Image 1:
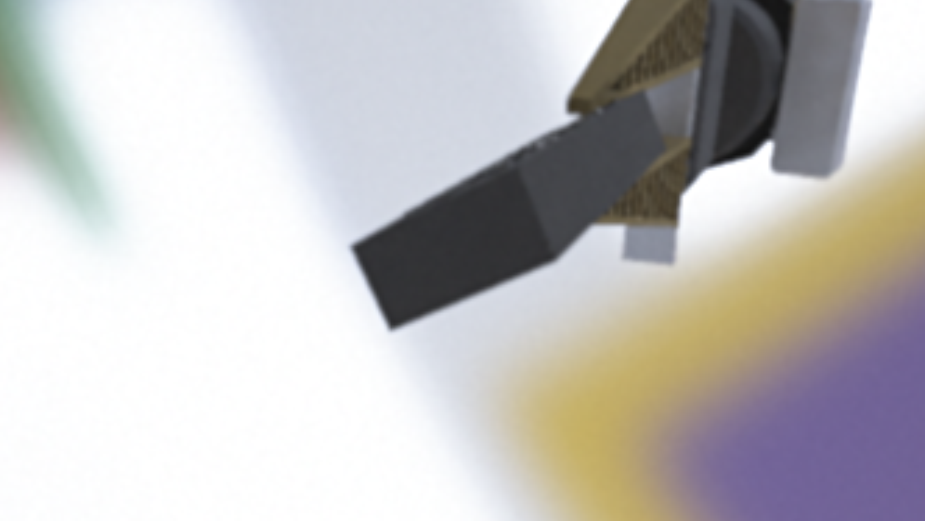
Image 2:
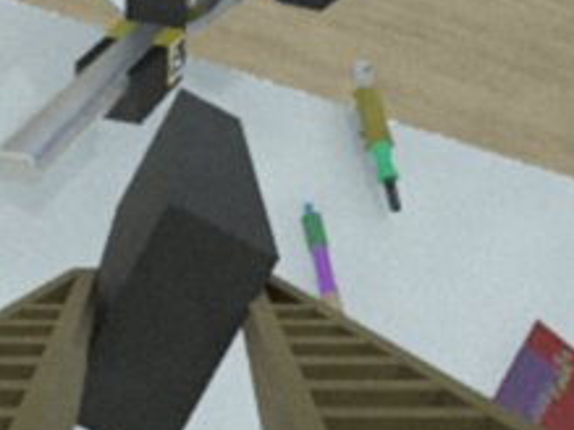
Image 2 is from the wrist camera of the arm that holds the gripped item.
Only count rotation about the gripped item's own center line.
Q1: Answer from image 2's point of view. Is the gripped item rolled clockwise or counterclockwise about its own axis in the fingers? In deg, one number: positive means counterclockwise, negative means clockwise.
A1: -28

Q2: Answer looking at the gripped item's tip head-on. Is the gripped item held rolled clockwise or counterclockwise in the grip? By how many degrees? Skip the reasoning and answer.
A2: Counterclockwise, 28°

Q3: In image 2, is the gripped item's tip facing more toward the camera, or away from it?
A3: Away
